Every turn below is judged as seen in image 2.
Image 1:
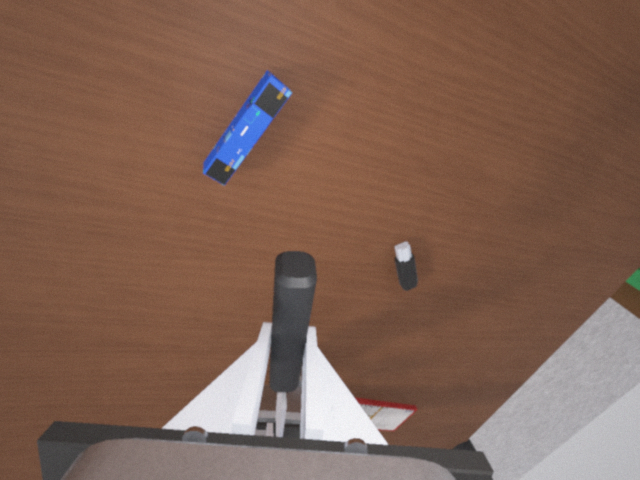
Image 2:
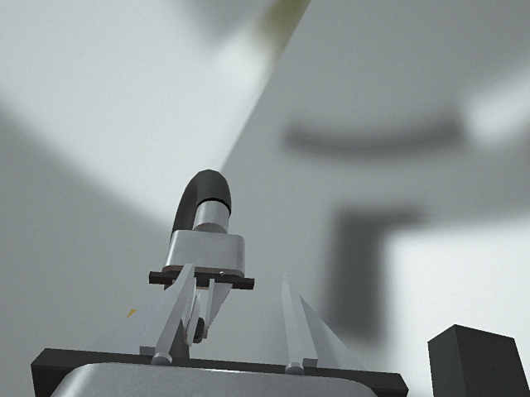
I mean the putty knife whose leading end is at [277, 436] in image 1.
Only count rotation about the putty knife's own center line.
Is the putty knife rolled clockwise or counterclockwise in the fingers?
Clockwise
